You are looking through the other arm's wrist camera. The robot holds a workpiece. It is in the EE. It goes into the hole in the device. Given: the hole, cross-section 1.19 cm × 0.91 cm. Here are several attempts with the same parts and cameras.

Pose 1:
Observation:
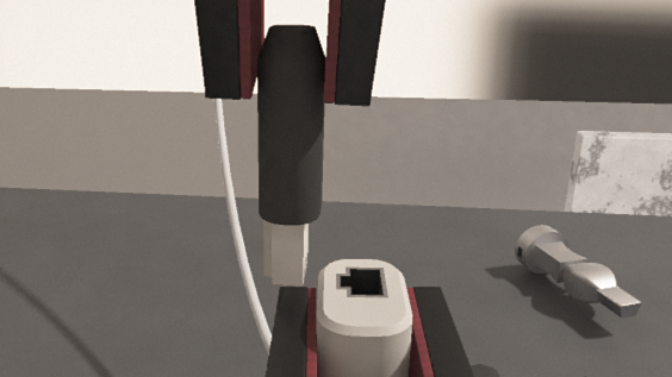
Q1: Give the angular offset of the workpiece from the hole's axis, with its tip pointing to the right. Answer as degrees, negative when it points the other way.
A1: -1

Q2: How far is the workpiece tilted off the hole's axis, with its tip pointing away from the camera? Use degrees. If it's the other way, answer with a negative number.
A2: 0

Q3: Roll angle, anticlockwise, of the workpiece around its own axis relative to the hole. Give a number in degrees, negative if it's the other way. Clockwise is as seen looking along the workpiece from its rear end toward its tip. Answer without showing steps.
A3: -2
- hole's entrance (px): (366, 281)
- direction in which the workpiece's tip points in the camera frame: [-0.02, 0.93, 0.36]

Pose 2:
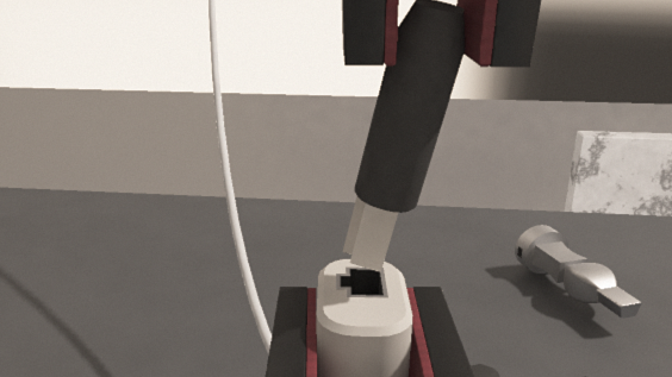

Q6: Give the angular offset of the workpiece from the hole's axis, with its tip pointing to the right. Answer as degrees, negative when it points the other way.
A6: -12

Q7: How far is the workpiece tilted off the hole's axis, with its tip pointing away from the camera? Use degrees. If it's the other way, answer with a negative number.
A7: 5

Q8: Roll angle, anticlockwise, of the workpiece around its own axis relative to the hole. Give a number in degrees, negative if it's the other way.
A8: -11
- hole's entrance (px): (366, 281)
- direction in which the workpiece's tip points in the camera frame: [-0.19, 0.87, 0.45]

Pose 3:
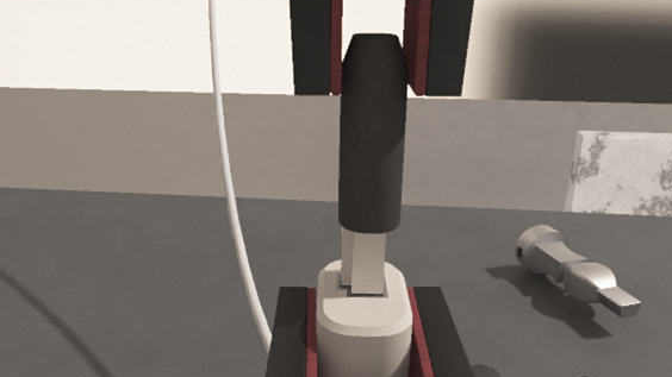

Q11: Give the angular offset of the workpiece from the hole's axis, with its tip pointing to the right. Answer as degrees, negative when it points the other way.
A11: 0

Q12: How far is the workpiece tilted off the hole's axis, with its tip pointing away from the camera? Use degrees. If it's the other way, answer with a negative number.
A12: 0

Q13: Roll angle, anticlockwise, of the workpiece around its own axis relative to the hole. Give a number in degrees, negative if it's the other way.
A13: 0
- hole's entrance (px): (366, 281)
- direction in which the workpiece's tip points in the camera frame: [0.00, 0.93, 0.36]

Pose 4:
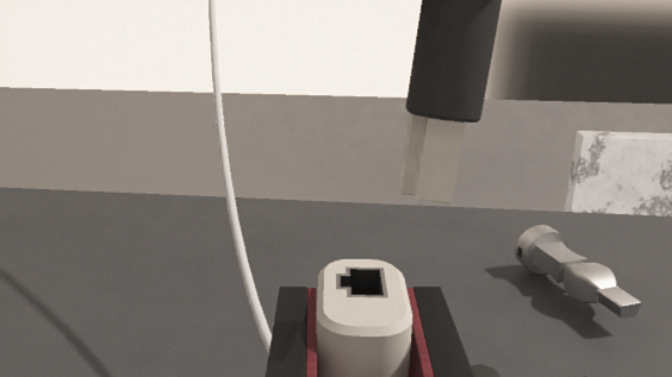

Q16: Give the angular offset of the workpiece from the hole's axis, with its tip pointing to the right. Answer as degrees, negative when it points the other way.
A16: -5

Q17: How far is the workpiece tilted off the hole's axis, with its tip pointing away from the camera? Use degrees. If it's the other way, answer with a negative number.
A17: -9

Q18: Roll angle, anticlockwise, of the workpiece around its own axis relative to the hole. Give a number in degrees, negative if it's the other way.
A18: 0
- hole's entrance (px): (366, 281)
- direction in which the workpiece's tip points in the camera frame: [-0.12, 0.97, 0.23]

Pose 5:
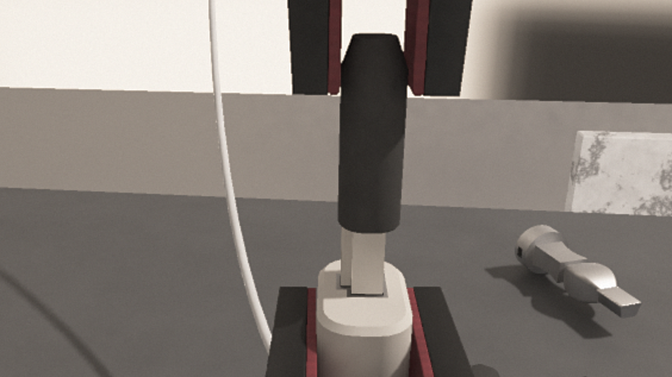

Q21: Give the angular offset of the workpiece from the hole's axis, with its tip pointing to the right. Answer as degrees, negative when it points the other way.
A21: 0

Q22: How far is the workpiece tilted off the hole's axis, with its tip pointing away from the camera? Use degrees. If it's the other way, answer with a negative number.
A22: 0

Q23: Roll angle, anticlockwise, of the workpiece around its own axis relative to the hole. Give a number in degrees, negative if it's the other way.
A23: 0
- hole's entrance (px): (366, 281)
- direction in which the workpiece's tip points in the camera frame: [0.00, 0.93, 0.36]

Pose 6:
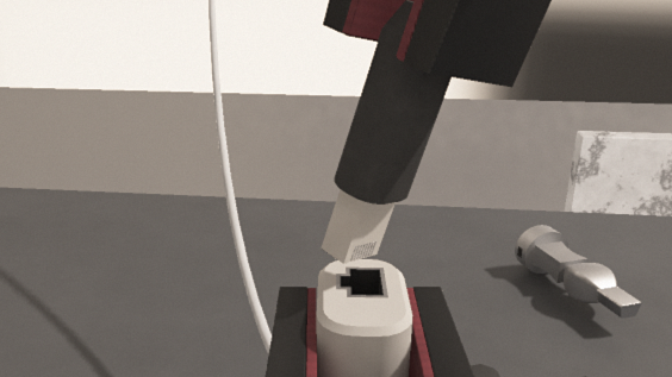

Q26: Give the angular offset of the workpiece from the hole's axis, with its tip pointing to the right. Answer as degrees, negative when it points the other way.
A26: -16

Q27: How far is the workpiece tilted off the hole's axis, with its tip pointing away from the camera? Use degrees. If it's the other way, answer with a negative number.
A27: 0

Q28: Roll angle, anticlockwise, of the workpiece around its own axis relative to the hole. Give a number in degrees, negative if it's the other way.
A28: -42
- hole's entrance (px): (366, 281)
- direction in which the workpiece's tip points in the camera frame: [-0.27, 0.89, 0.36]
